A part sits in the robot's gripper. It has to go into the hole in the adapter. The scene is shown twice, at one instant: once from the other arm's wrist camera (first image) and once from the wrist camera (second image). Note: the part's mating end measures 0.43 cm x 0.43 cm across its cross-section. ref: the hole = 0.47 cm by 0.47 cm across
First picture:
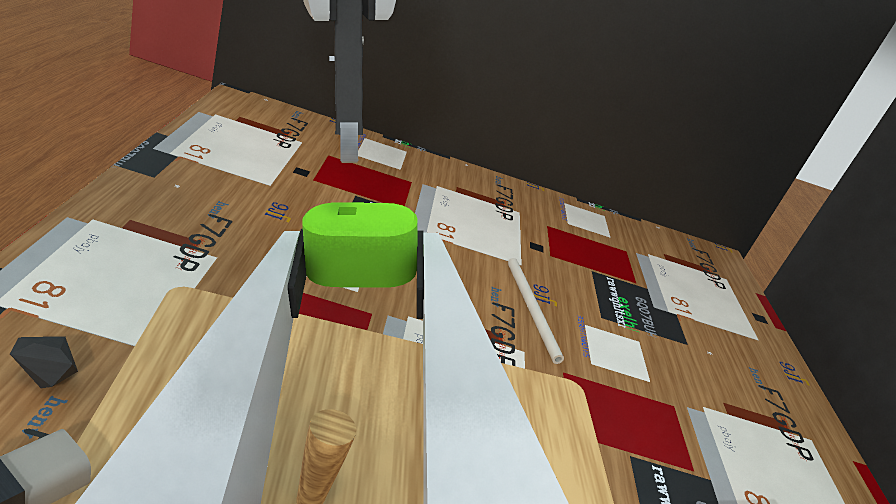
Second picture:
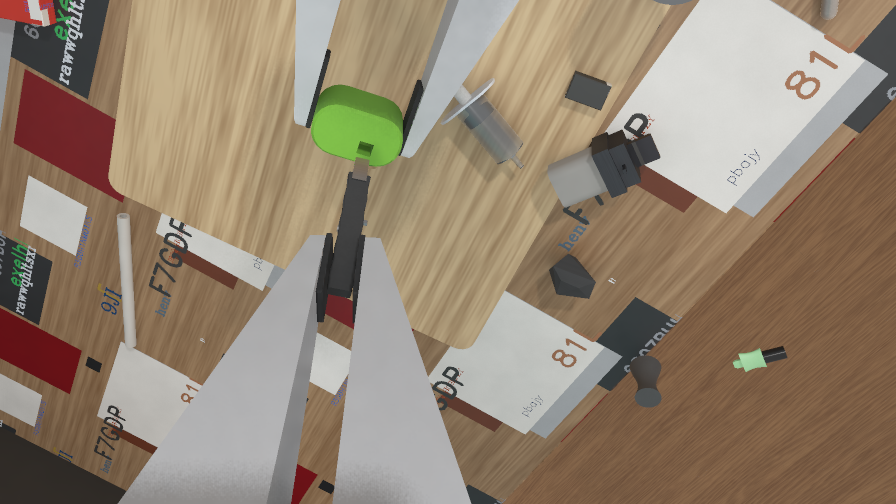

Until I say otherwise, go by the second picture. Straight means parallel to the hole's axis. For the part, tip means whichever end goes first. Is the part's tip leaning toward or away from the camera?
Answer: It's leaning toward the camera.
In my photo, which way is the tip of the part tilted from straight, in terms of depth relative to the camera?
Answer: Toward the camera
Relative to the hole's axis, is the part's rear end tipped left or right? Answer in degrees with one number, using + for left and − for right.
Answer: 3
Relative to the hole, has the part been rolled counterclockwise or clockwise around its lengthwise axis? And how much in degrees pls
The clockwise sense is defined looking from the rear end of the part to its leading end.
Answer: Counterclockwise, 6°
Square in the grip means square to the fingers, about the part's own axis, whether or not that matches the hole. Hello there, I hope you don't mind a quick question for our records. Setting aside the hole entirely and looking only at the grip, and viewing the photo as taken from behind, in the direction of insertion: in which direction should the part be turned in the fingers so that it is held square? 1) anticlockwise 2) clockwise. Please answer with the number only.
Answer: 1
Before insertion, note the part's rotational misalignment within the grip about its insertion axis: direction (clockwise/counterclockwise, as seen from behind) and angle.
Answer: Clockwise, 10°
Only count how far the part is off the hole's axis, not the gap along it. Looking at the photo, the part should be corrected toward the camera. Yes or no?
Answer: No
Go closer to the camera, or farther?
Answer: Farther.
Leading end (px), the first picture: [349, 161]
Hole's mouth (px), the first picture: [347, 211]
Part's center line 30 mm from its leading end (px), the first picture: [348, 34]
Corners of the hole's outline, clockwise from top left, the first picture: [339, 207], [357, 207], [355, 215], [337, 214]
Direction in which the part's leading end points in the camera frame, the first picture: [-0.03, 0.95, 0.31]
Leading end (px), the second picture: [361, 162]
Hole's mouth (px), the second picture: [364, 149]
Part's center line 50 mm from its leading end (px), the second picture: [339, 291]
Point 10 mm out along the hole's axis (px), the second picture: [363, 164]
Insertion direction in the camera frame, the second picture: [-0.04, -0.61, 0.79]
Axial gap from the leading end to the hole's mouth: 15 mm
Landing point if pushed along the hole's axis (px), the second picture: [364, 138]
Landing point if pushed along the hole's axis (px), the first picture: [351, 217]
